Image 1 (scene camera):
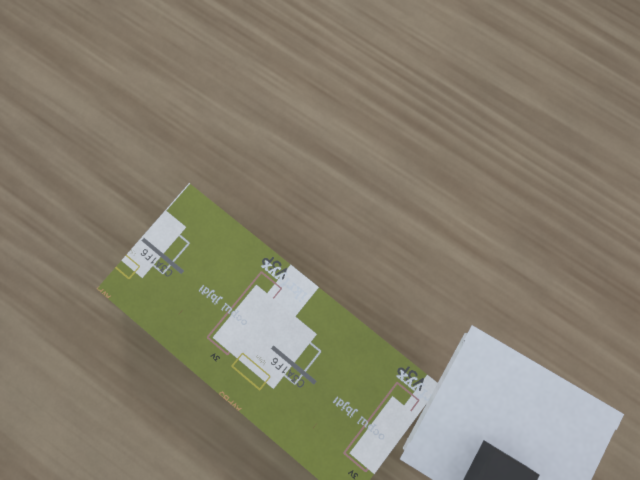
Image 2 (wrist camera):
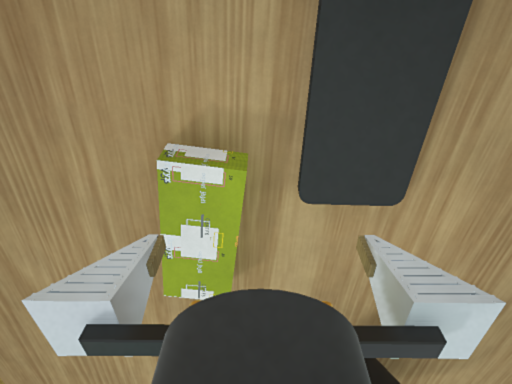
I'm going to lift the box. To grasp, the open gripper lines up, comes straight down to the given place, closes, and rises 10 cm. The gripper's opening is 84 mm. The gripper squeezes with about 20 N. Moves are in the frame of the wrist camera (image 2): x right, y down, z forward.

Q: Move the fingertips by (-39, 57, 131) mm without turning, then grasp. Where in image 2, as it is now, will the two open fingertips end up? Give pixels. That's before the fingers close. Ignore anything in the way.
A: (166, 281) and (261, 281)

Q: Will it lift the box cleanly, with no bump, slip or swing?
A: Yes

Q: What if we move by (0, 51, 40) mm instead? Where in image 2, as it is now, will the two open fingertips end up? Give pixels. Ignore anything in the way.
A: (185, 318) and (332, 319)

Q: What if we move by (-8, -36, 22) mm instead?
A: (163, 163) and (327, 162)

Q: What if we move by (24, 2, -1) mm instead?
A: (220, 245) and (413, 245)
